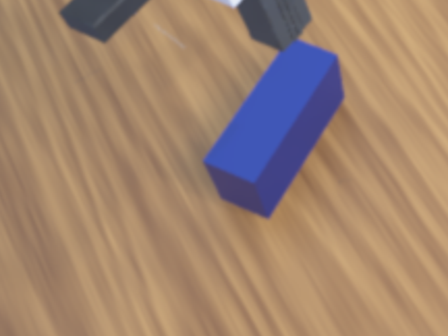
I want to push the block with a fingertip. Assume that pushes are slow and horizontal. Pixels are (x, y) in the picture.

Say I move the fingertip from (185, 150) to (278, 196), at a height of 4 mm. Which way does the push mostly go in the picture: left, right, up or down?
right

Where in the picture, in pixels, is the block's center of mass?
(279, 126)

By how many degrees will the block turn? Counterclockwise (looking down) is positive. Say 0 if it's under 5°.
42
